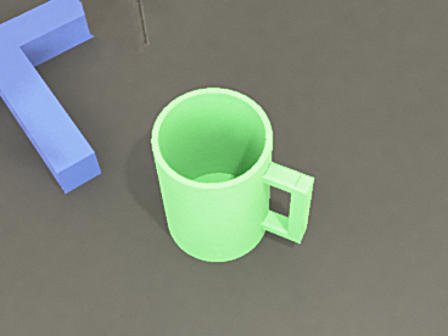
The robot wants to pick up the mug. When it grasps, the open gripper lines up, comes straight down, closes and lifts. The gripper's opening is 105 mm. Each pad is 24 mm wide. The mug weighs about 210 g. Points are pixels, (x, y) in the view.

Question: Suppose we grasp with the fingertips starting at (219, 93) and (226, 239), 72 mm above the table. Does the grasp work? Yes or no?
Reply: Yes
